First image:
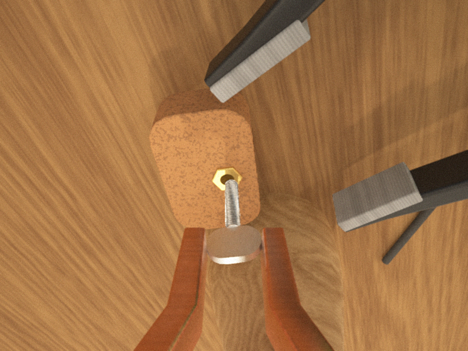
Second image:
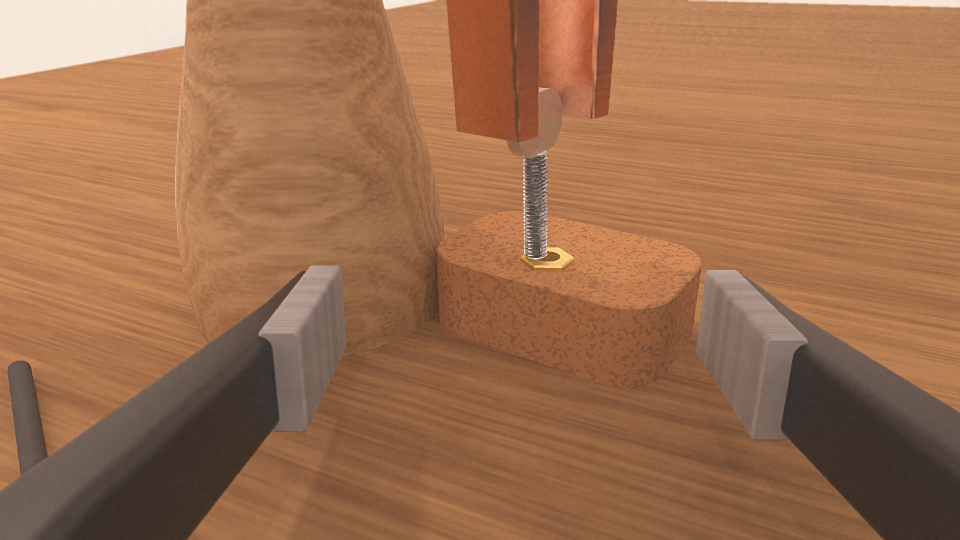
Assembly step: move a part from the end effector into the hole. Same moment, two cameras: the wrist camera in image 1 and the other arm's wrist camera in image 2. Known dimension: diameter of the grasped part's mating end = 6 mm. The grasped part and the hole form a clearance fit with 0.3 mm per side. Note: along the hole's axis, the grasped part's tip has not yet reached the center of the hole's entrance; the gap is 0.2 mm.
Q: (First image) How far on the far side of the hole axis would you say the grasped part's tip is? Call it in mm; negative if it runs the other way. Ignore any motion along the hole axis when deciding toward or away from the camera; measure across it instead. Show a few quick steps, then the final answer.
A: The first image: tip at (231,184), hole at (227,179)
The second image: tip at (535,255), hole at (547,256)
Let g be the gap along the axis, d the offset away from the first image's camera, and s the offset to the right in the first image
s ≈ 1.9 mm
In the first image it looks 2.0 mm out along the axis: 0.63 g + 0.78 d - 0.01 s = 2.0
In the second image it looks 0.2 mm out along the axis: 0.91 g + 0.24 d - 0.33 s = 0.2
Solving: g = 0.3 mm, d = 2.4 mm
Final answer: 2.4
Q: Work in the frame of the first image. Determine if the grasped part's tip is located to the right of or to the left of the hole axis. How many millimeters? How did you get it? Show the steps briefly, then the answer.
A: Tip at (231,184), hole at (227,179)
Gap along the axis ≈ 0.2 mm
Pushed straight in, it lands at (231,184)
Its miss has a component of 4.2 px to the right
Scale that way ≈ 2.24 px/mm
Offset = 4.2 / 2.24 = 1.9 mm
Final answer: right, 1.9 mm
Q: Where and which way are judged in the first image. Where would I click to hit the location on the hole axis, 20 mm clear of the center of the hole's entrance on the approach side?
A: (227,211)
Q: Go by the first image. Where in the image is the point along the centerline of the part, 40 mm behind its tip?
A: (234,257)
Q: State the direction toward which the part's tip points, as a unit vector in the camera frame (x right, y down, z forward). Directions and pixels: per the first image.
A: [-0.03, -0.63, 0.77]
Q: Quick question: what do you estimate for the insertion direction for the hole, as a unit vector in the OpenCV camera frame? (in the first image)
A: [-0.01, -0.62, 0.79]
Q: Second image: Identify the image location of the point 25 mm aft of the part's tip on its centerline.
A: (535,159)
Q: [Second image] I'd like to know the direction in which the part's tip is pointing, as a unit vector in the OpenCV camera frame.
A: [0.05, 0.89, 0.45]
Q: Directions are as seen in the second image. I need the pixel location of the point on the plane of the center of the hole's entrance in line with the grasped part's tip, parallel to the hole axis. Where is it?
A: (535,256)
